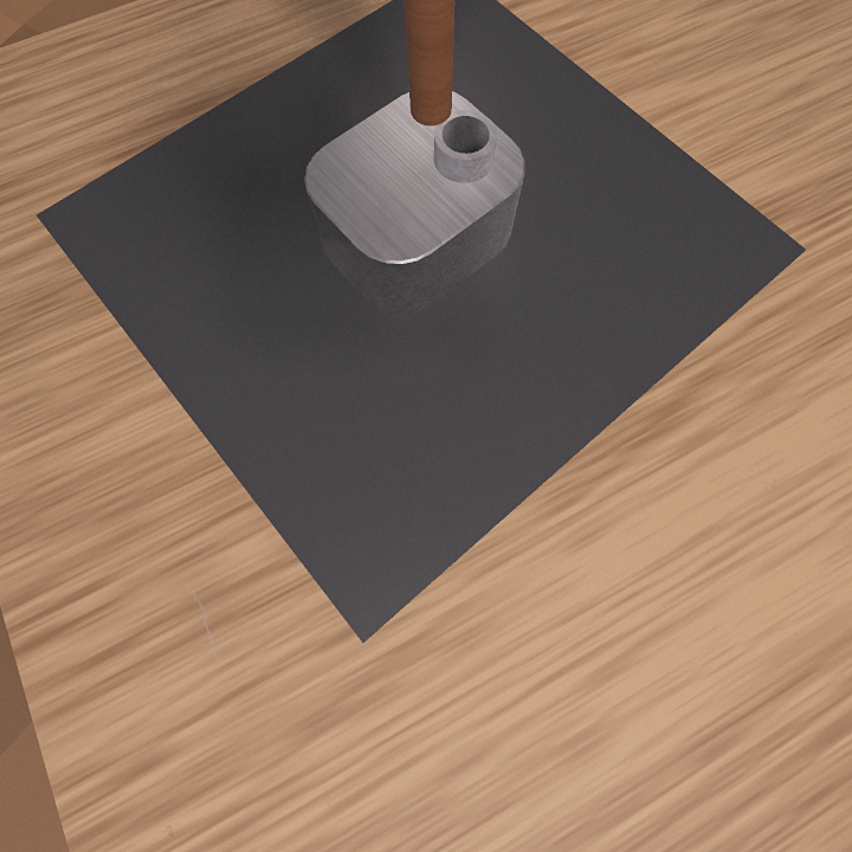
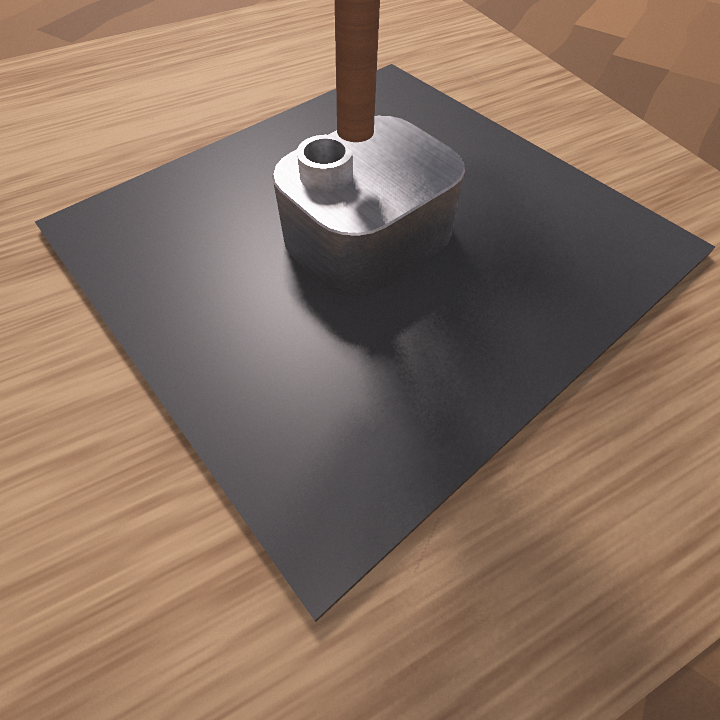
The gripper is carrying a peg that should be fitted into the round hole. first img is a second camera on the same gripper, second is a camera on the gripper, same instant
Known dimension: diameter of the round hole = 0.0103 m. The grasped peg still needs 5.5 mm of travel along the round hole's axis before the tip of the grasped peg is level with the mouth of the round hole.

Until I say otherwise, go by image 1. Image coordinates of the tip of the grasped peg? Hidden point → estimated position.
(431, 109)
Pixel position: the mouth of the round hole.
(465, 134)
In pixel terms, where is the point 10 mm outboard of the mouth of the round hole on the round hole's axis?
(469, 94)
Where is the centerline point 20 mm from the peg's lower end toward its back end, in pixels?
(429, 14)
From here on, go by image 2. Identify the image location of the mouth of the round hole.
(324, 151)
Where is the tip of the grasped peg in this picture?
(355, 132)
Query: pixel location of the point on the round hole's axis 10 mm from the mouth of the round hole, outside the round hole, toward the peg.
(321, 110)
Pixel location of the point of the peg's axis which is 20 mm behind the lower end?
(356, 34)
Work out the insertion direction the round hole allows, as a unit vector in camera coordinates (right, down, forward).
[0.00, 0.54, 0.84]
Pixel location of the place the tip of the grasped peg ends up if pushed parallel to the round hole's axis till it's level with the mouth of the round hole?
(355, 153)
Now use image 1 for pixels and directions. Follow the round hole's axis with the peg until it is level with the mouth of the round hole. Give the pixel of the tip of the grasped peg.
(430, 130)
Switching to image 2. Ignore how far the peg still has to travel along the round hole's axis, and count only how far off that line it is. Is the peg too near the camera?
Yes
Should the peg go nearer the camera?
No
